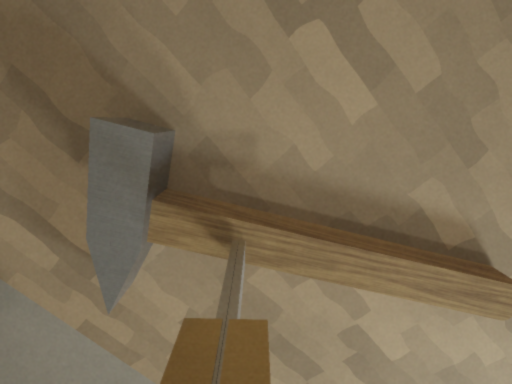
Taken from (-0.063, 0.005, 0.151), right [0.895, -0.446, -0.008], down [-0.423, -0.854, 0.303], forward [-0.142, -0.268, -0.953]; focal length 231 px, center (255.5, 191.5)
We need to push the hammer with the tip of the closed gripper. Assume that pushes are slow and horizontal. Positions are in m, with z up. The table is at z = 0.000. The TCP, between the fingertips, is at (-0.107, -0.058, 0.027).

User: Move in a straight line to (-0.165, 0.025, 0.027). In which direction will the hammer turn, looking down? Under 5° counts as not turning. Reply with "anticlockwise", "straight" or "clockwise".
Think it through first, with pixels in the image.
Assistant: The push goes from (238, 250) to (75, 171).
In the image, it goes mostly left.
The center of mass is at (157, 210). Projected to the push's height, it's at (148, 218).
The push's line passes above the center of mass.
Pushing left, above the center of mass, turns it counterclockwise.
Answer: anticlockwise

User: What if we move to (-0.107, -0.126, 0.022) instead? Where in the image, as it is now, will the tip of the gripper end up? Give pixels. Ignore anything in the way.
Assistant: (283, 320)
